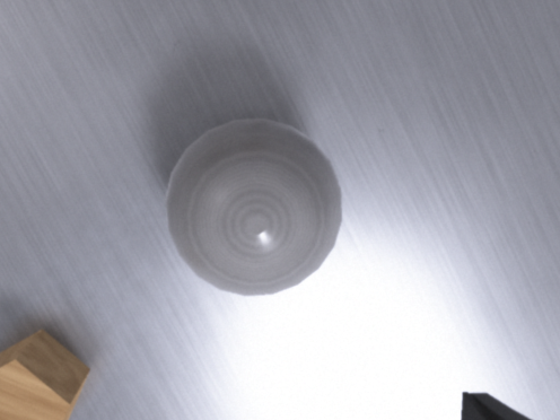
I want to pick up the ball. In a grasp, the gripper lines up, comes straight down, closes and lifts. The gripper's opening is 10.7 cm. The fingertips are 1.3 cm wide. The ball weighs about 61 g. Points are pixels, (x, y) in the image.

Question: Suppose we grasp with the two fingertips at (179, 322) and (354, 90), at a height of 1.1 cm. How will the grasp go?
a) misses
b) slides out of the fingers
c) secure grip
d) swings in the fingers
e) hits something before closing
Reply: c
